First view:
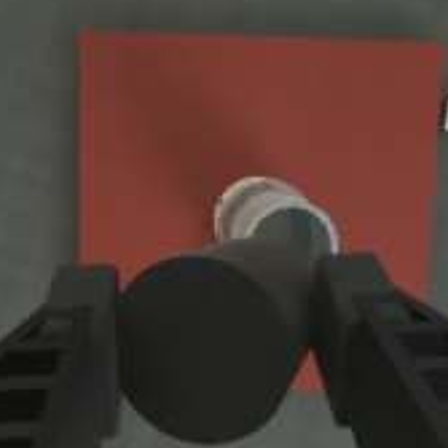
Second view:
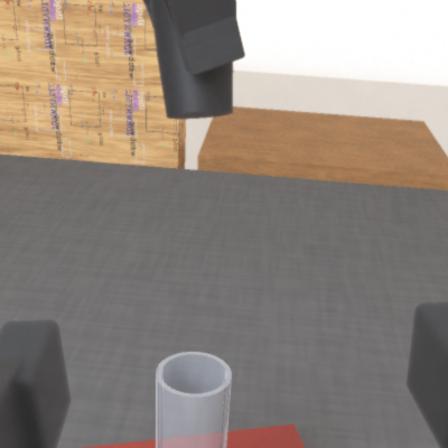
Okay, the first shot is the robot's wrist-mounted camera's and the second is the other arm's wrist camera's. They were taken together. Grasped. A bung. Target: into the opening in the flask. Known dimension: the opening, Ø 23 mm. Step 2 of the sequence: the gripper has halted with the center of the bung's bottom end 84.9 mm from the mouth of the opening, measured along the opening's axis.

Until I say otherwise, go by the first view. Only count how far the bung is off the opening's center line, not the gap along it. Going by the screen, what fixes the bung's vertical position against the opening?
Bring it lower
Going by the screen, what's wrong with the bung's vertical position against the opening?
It's high
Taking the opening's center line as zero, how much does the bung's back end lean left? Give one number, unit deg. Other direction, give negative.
21
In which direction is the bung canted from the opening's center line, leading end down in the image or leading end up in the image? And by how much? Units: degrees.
up, 2°
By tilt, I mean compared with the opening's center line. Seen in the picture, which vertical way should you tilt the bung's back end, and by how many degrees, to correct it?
Up, 2°
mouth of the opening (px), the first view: (290, 248)
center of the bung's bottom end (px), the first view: (265, 294)
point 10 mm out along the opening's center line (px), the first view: (296, 253)
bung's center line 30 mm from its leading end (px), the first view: (207, 343)
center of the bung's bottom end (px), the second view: (199, 115)
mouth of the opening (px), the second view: (193, 373)
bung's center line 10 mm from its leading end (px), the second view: (197, 80)
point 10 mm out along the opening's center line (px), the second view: (194, 349)
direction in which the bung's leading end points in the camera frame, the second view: [0.07, 0.98, 0.21]
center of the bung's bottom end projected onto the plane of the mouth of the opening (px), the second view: (192, 346)
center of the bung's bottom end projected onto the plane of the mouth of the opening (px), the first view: (230, 238)
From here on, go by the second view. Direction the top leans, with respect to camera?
Away from the camera.
